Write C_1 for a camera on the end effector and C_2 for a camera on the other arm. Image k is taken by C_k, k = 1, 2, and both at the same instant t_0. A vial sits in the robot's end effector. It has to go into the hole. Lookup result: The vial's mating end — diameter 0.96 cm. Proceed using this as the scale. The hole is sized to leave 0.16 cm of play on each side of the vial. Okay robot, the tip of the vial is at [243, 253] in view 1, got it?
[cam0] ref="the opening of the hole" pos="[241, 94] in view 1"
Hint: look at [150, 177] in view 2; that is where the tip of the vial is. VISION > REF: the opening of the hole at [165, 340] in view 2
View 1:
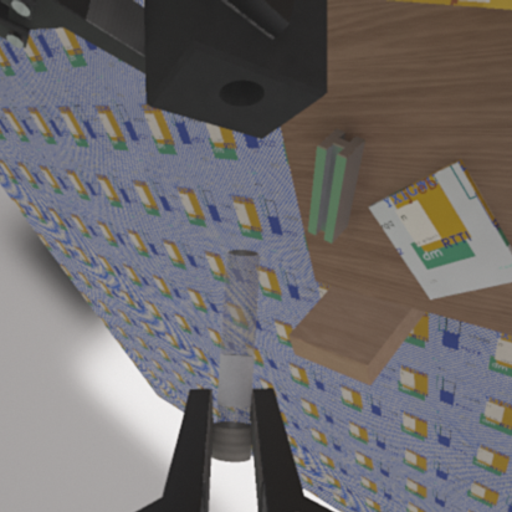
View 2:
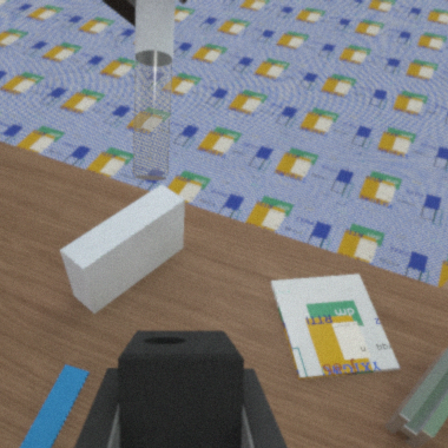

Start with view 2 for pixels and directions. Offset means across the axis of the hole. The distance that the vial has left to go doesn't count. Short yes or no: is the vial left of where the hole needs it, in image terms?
Yes

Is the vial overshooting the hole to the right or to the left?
left

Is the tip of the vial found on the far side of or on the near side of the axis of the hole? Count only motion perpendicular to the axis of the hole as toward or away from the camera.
near side

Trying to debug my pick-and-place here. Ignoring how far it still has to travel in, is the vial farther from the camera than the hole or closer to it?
Closer

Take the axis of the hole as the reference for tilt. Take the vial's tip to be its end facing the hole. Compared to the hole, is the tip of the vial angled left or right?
Left.

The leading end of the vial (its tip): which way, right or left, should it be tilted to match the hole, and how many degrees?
Right, 2.4°

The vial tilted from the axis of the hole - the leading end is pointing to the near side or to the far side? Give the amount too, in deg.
far side, 3.0°

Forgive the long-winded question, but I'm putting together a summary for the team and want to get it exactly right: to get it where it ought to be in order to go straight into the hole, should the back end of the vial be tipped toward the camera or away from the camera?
Away
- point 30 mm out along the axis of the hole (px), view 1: [242, 201]
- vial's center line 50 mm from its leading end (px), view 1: [232, 429]
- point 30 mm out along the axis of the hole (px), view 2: [164, 237]
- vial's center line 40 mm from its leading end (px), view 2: [155, 6]
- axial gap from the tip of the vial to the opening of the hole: 45 mm
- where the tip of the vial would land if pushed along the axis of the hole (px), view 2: [152, 341]
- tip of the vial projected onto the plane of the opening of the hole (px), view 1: [241, 84]

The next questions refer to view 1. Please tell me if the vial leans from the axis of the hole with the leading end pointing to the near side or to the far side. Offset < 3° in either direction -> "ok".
ok

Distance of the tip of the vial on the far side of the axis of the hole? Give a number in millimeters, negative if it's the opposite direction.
-4
